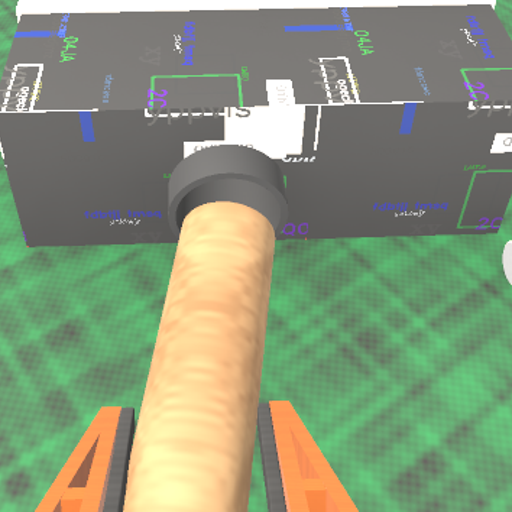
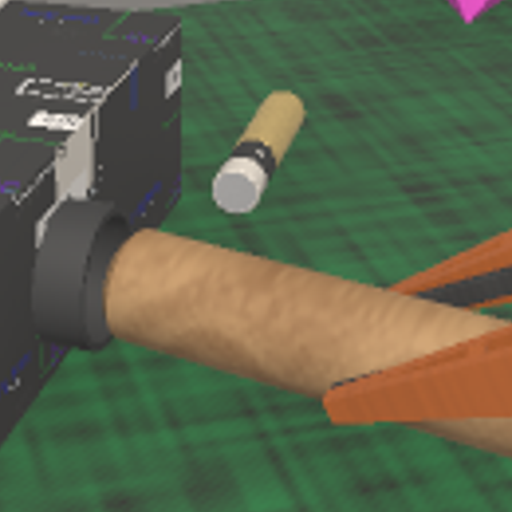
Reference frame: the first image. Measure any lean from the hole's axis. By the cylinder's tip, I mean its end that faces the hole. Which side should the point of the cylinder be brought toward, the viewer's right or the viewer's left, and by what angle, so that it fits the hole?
The viewer's left, 9°
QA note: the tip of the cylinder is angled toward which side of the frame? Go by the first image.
Right
